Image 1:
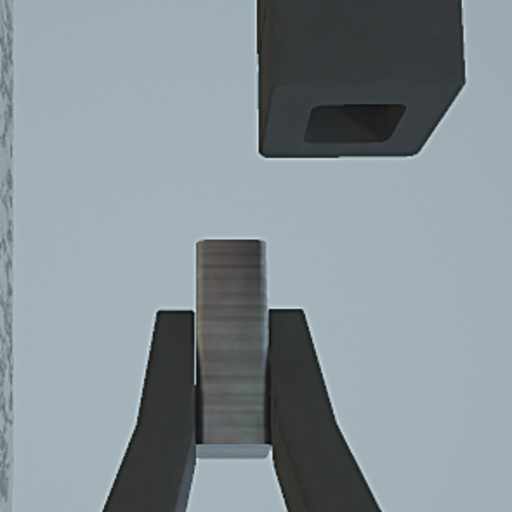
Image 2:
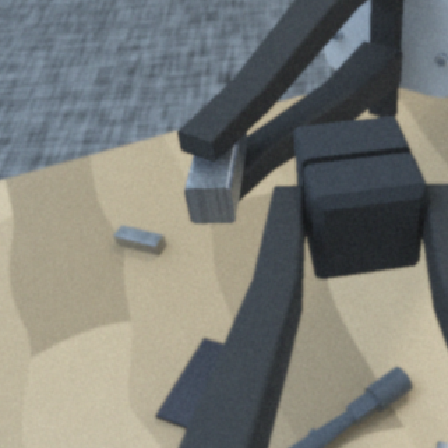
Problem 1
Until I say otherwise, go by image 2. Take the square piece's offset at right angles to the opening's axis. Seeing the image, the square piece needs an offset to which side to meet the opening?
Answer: The right

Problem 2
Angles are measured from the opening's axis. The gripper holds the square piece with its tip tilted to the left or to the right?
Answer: The tip is tilted to the left.

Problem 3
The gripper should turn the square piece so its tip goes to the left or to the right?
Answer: So the tip goes to the right.

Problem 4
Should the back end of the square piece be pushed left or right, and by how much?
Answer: Left, 10°

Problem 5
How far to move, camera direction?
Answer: 11.4 mm toward the camera.
